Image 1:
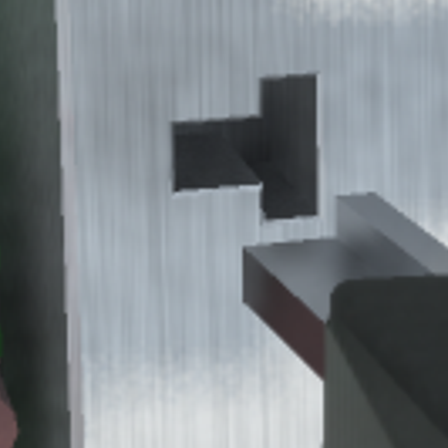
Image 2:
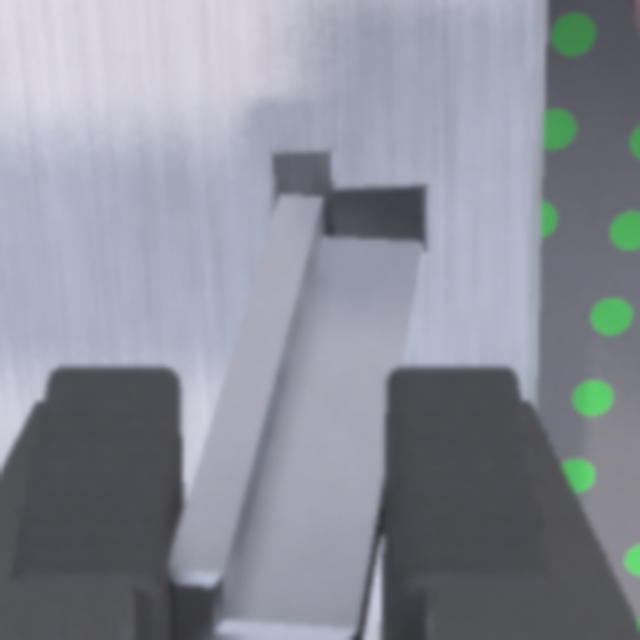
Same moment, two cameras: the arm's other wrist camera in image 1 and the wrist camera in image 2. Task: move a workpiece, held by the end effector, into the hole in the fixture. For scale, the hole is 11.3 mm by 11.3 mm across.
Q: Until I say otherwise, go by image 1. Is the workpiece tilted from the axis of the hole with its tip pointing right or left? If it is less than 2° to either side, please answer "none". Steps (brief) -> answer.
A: Tip at (304, 263)
10 mm back along its center line: (373, 324)
If it were straight, that would be at (355, 327)
The difference has a component of 18.0 px right
At about 14.82 px/mm, that's 18.0 / 14.82 = 1.2 mm
Its back end leans asin(1.2 / 10) = 7° that way, so its tip points left
Final answer: left

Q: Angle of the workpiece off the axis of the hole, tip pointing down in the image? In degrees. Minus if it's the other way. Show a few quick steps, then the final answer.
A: Tip at (304, 263)
10 mm back along its center line: (373, 324)
If it were straight, that would be at (355, 327)
The difference has a component of 1.7 px up in the image
At about 14.49 px/mm, that's 1.7 / 14.49 = 0.1 mm
Its back end leans asin(0.1 / 10) = 1° that way, so its tip points down in the image
Final answer: 1

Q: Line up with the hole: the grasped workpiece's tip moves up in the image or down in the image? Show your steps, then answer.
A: Tip at (304, 263), hole at (247, 153)
Gap along the axis ≈ 12.8 mm
Pushed straight in, it lands at (249, 194)
Its miss has a component of 40.8 px down in the image
Scale that way ≈ 12.5 px/mm
Offset = 40.8 / 12.5 = 3.3 mm
Final answer: up
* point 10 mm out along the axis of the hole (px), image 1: (289, 204)
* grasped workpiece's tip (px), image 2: (351, 261)
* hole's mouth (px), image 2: (350, 224)
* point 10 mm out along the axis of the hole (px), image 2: (353, 285)
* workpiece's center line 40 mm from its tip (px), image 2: (276, 593)
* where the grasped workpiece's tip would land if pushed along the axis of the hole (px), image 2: (348, 184)
